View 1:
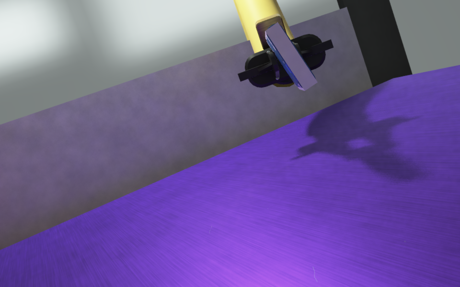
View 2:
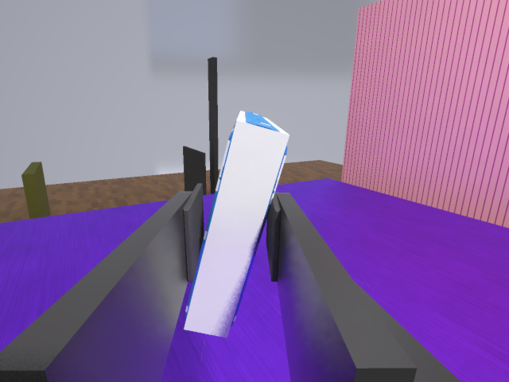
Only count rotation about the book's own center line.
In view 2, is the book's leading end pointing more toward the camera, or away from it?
away
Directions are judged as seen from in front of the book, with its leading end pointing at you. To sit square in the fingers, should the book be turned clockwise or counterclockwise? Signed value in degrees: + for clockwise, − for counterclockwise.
14
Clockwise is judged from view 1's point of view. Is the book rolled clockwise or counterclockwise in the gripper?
counterclockwise
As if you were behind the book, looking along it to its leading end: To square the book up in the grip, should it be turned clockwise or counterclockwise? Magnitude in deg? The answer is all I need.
counterclockwise, 14°
